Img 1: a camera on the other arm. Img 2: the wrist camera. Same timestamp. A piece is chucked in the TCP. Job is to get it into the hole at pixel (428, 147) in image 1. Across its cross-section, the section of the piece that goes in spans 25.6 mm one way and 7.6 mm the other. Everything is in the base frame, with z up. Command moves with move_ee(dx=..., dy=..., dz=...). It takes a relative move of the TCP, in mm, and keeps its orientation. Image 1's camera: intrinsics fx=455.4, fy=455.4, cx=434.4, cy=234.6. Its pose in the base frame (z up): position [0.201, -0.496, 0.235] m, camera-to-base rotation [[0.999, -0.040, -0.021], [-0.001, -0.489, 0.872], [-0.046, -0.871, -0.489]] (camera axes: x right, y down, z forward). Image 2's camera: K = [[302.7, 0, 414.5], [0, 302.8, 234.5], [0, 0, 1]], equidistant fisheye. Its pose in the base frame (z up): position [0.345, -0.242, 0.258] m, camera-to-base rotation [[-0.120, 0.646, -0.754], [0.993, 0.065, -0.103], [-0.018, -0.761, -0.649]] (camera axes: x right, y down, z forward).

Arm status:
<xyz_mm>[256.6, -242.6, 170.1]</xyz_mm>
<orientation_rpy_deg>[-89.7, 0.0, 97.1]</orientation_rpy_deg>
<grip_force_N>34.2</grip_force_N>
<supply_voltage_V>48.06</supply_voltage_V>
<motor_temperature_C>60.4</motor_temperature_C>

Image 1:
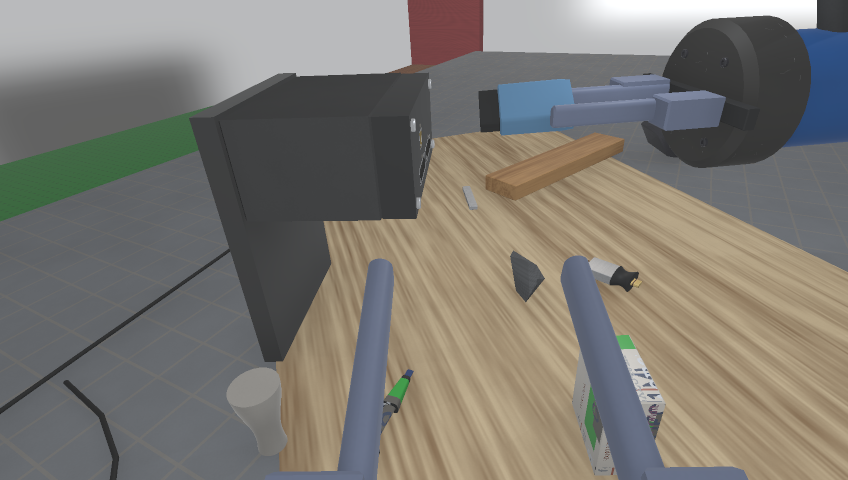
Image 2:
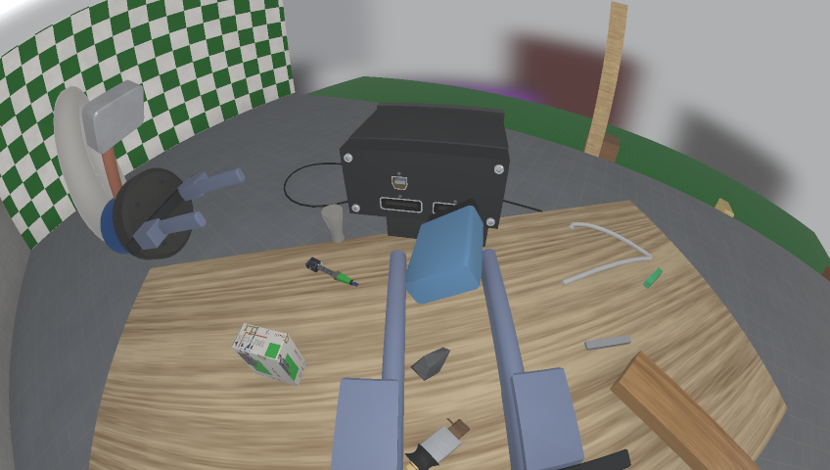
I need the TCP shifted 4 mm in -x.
move_ee(dx=-4.0, dy=0.0, dz=0.0)
